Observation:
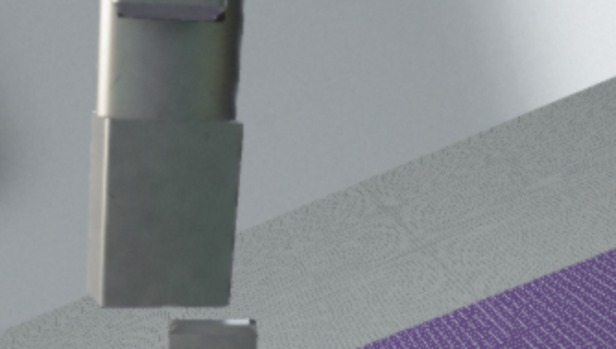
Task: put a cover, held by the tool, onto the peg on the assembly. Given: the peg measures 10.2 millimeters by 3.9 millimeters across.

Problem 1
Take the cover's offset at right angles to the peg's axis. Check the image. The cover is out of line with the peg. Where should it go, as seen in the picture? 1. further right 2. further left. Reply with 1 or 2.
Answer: 1

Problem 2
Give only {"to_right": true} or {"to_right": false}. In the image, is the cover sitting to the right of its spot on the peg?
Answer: {"to_right": false}

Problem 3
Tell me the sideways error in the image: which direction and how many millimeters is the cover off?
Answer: Left, 6.5 mm

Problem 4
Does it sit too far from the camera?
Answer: Yes.

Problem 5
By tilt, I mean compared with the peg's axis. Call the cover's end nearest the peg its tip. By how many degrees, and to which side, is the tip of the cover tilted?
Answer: 4° to the left
